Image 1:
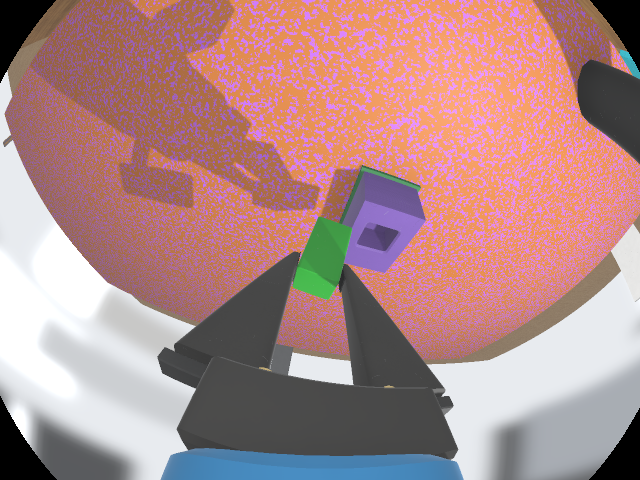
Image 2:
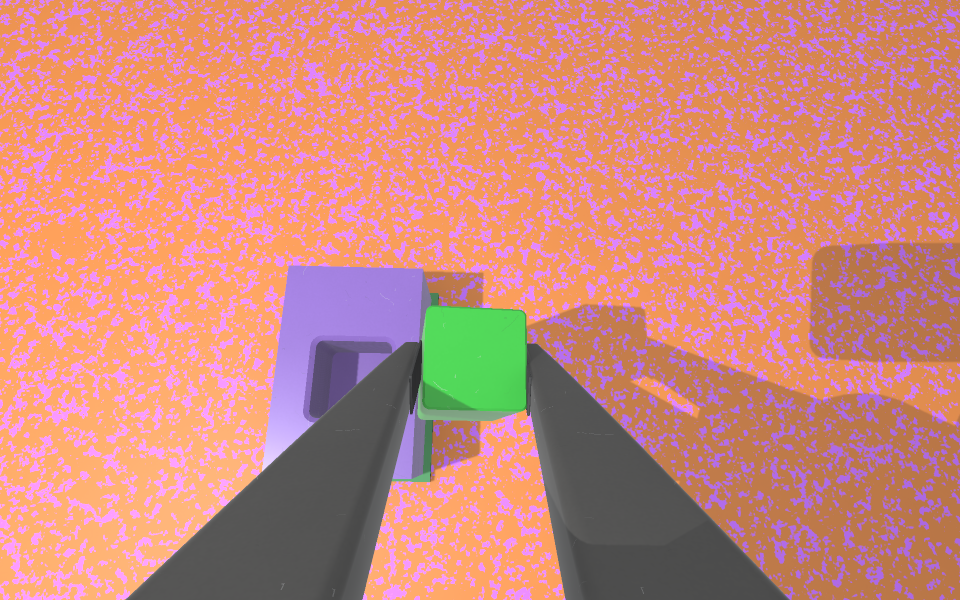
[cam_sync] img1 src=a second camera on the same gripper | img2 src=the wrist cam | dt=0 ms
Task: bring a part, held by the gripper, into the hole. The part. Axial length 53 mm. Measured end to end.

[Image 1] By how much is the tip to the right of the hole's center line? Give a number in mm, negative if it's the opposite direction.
-40

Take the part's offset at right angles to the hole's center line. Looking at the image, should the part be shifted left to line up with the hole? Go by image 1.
No

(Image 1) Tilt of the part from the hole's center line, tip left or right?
Right

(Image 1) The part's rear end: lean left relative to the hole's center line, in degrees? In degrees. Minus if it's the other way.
7

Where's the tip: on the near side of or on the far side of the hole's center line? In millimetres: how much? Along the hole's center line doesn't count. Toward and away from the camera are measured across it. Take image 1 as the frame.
Near side, 14 mm

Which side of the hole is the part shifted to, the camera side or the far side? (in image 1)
The camera side, 14 mm.

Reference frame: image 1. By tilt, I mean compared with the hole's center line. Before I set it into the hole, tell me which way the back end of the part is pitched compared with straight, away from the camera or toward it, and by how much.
Toward the camera by 2°

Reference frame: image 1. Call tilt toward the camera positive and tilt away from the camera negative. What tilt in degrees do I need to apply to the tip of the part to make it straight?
+2°
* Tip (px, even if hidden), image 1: [331, 233]
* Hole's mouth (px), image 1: [377, 239]
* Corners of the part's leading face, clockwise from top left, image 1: [319, 216], [352, 228], [342, 249], [312, 238]
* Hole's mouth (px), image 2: [350, 378]
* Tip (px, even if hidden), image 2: [458, 380]
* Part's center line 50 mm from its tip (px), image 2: [475, 358]
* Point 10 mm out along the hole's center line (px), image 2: [344, 374]
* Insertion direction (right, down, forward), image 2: [-0.01, 0.28, 0.96]
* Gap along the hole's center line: 9 mm
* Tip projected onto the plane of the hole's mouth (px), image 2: [458, 383]
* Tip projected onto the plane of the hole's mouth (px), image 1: [332, 226]

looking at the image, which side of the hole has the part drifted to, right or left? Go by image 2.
right

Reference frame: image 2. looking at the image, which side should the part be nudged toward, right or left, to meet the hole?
left
